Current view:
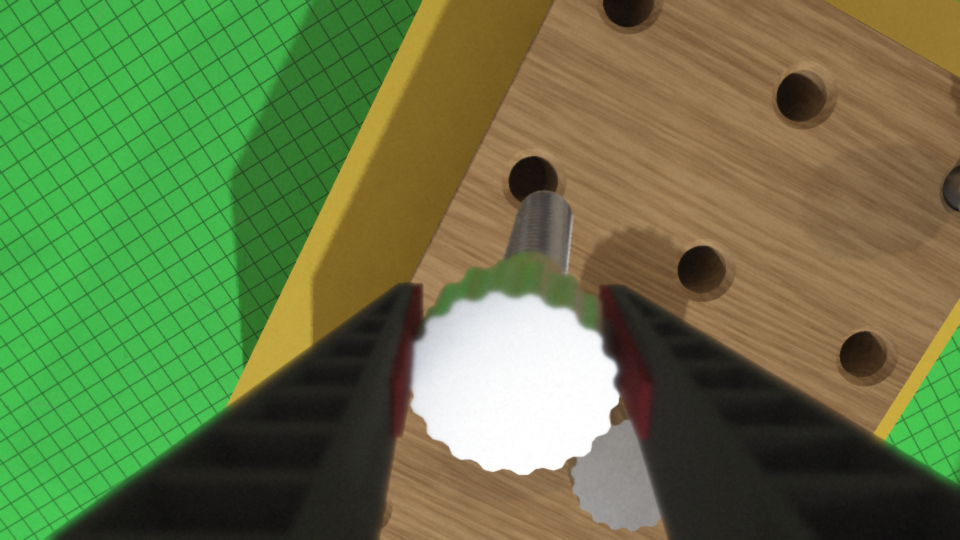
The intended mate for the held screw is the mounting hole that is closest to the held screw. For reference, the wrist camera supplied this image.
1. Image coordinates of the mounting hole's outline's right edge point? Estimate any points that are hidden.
[558, 181]
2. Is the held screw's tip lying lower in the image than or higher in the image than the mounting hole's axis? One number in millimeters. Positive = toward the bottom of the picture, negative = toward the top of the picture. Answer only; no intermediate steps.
5.3
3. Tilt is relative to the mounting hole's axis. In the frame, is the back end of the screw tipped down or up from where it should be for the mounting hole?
down
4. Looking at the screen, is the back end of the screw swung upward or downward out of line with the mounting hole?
downward
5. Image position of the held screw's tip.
[544, 215]
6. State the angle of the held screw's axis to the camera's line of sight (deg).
21 deg
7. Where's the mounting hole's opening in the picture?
[533, 181]
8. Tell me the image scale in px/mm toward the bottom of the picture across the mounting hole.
3.8
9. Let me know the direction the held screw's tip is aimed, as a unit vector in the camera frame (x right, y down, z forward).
[0.15, -0.41, 0.90]
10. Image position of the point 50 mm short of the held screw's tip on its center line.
[522, 328]
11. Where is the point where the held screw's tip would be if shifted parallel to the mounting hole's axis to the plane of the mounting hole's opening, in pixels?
[532, 201]
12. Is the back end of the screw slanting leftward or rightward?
It slants leftward.
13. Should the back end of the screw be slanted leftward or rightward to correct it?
It should be slanted rightward.
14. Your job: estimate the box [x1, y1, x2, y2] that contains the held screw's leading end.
[518, 190, 571, 240]
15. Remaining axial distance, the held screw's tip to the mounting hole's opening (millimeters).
Unclear from nearly end-on: probably 35 to 56 mm. A look from the side would settle it.
